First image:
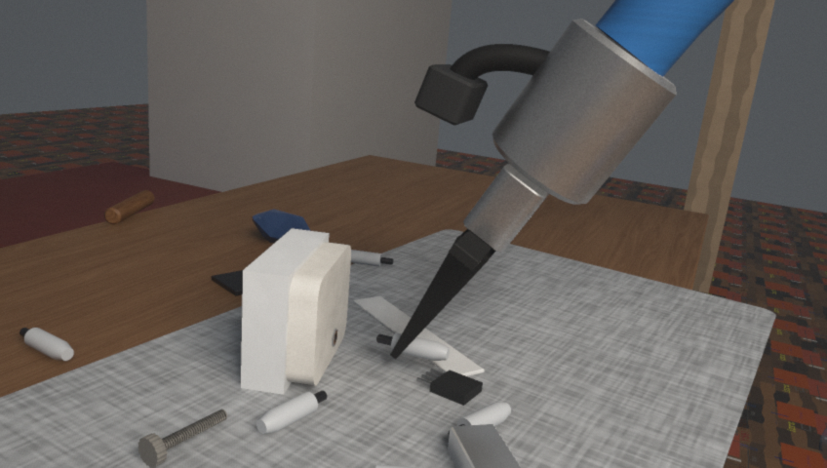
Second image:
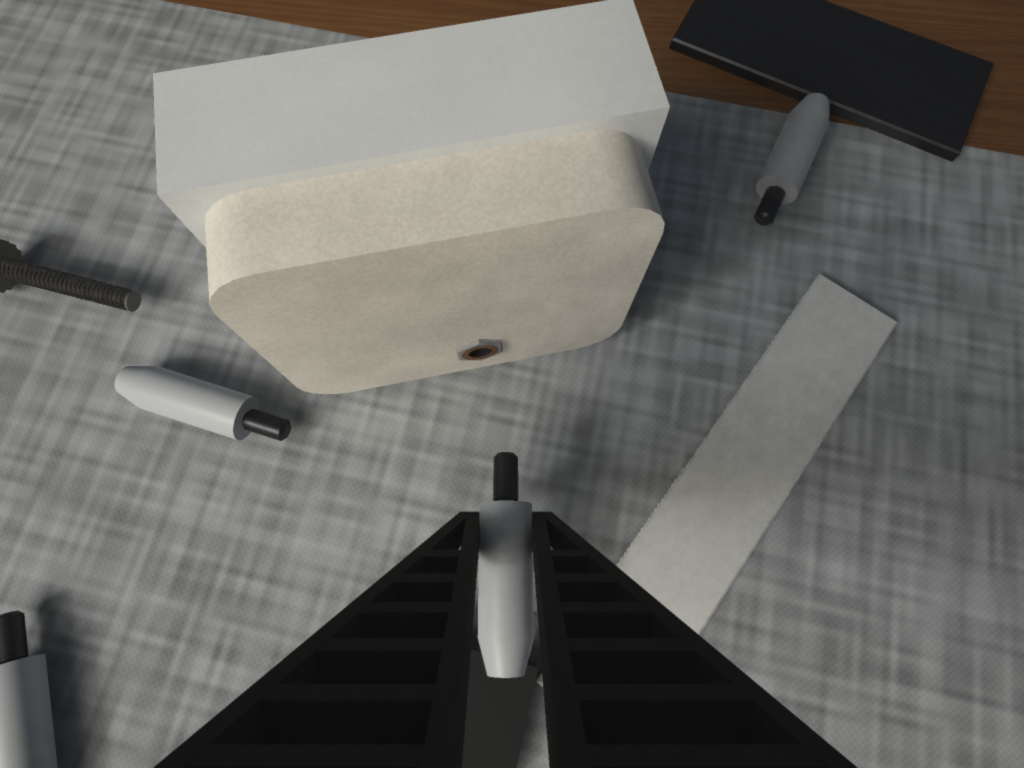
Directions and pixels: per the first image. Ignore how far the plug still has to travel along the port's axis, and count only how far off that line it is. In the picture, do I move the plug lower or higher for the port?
Move it lower in the picture.
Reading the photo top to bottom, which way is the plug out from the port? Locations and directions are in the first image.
Toward the top
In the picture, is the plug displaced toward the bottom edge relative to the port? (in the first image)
No
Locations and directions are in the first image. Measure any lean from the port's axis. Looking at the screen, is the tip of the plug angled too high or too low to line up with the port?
Too high
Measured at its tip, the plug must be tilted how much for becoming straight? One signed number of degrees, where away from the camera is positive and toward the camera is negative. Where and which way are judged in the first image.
-10.5°
